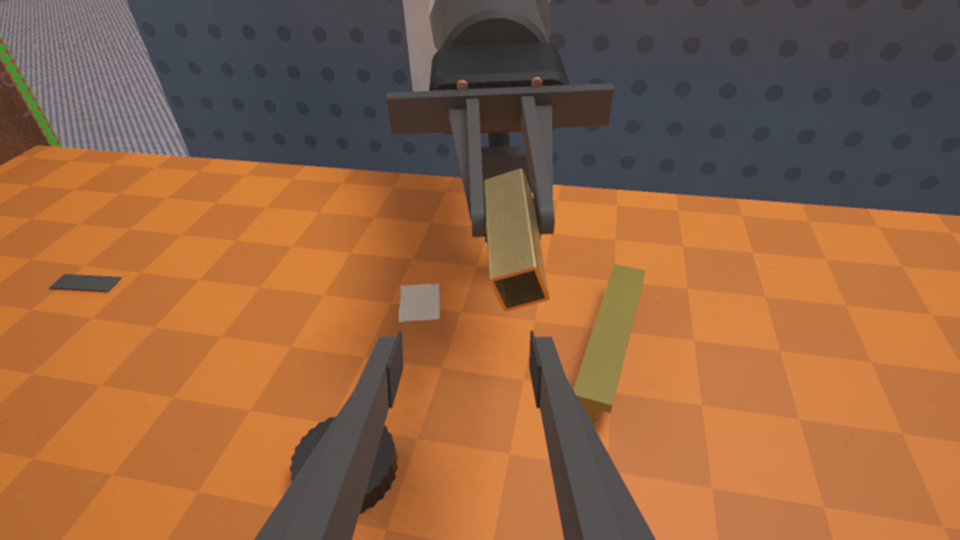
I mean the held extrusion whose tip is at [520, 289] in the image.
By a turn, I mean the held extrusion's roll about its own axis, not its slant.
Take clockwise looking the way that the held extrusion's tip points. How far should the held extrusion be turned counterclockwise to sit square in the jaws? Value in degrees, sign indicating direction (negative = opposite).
+18.0
